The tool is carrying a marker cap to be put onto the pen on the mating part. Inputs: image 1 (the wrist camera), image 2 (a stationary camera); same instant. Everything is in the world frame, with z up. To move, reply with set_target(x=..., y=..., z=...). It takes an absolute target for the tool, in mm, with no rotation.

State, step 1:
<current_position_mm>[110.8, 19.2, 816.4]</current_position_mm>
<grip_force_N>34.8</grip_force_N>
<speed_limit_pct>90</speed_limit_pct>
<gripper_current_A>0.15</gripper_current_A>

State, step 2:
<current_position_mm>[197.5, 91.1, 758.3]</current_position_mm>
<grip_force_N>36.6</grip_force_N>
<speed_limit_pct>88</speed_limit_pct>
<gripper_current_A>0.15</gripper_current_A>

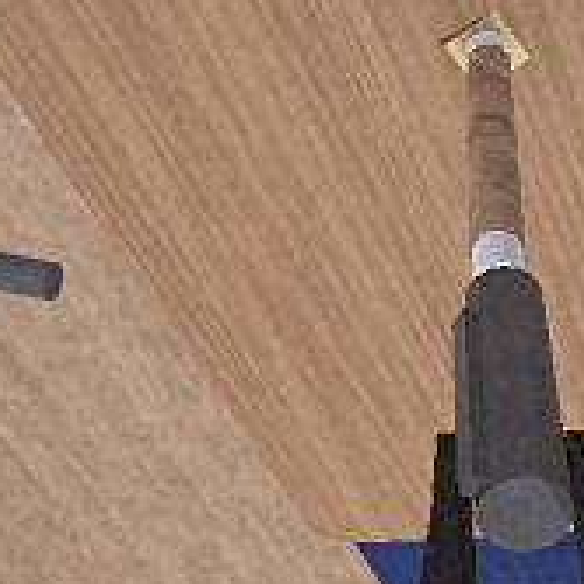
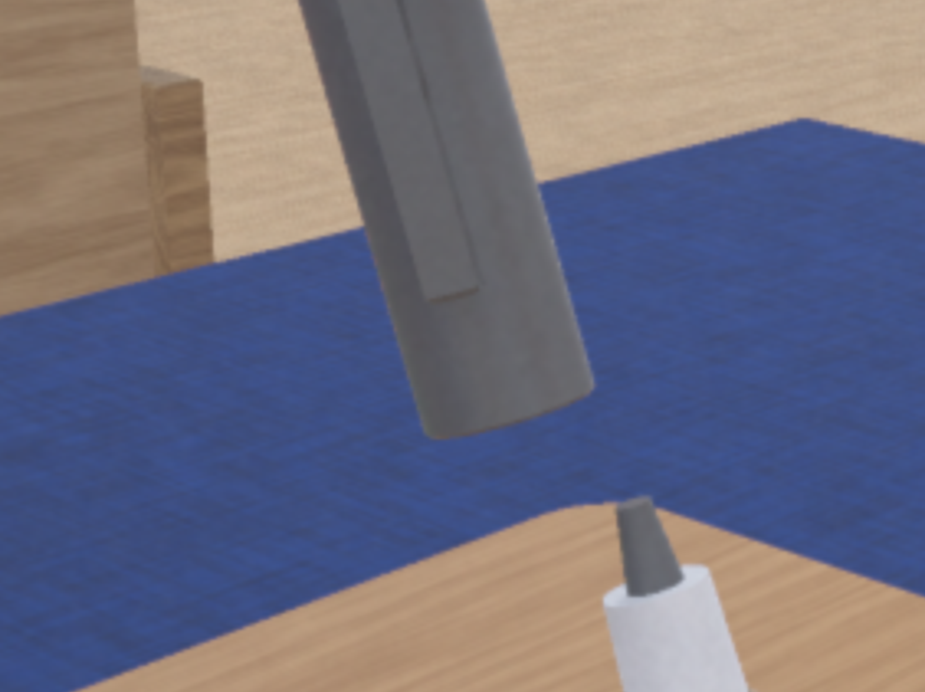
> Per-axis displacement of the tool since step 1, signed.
[86.7, 71.9, -58.1]

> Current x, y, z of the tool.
[197.5, 91.1, 758.3]
